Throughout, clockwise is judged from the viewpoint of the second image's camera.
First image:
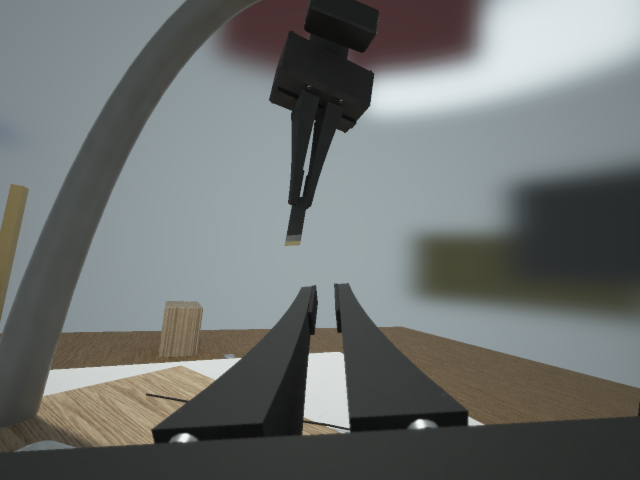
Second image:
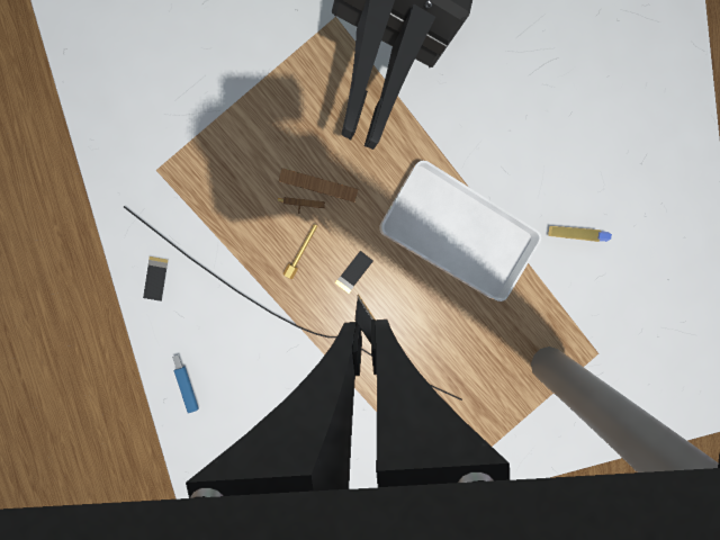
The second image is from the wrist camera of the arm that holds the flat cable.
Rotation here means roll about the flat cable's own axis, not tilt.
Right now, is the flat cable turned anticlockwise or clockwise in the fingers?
Anticlockwise
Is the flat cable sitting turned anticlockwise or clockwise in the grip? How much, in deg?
Anticlockwise, 27°
